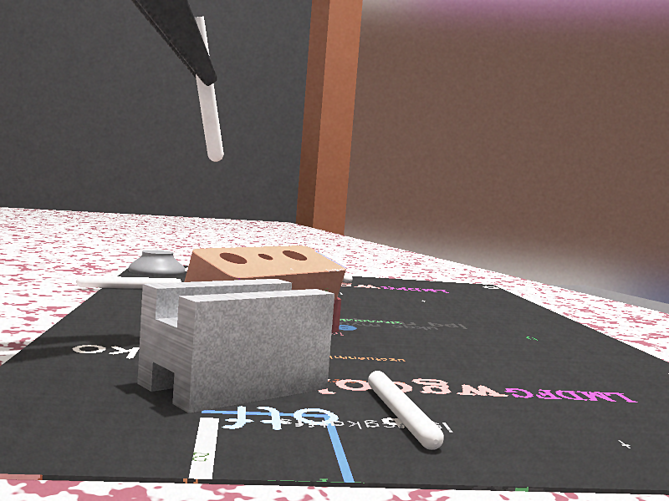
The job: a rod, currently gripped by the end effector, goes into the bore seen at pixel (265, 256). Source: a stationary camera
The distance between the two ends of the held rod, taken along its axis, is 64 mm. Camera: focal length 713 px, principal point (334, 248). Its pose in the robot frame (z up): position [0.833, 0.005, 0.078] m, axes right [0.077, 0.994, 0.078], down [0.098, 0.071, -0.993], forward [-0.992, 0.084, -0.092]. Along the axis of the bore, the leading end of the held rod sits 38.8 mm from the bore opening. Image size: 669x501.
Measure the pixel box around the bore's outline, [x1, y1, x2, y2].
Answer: [257, 253, 273, 260]

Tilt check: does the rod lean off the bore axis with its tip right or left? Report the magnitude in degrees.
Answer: right, 22°

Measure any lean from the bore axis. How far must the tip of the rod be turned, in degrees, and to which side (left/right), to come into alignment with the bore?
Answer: 22 degrees, left

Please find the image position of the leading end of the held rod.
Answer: (216, 161)

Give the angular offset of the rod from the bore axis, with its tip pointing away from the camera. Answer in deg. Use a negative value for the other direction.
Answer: 2

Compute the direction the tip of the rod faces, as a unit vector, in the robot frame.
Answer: [-0.22, 0.19, -0.96]

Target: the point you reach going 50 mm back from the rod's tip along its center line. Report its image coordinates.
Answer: (200, 50)

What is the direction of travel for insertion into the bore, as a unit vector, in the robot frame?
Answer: [-0.19, -0.20, -0.96]

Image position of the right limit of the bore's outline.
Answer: (273, 258)

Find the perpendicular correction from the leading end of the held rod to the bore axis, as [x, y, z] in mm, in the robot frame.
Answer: [-1.4, 33.4, -6.8]

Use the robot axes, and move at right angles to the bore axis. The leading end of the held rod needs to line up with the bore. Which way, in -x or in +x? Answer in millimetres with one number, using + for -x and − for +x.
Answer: 1.4

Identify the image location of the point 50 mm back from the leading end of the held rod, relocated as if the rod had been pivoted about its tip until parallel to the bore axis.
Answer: (244, 55)

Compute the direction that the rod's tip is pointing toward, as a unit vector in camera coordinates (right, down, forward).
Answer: [0.09, 0.94, 0.33]

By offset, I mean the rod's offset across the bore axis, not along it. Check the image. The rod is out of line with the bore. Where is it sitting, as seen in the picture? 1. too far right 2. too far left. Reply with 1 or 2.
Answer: 2

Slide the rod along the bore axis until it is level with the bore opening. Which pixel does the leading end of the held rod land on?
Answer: (196, 238)
